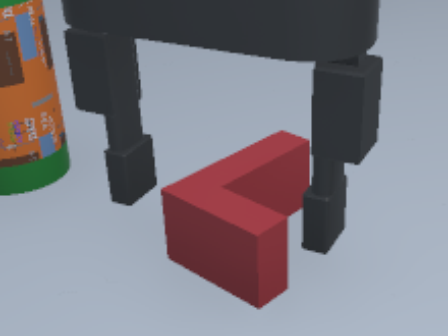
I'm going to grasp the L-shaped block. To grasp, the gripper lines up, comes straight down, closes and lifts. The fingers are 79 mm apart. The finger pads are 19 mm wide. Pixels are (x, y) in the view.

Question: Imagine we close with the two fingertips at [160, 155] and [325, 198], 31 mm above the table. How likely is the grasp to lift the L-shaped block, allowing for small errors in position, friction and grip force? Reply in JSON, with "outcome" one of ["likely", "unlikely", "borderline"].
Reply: {"outcome": "borderline"}
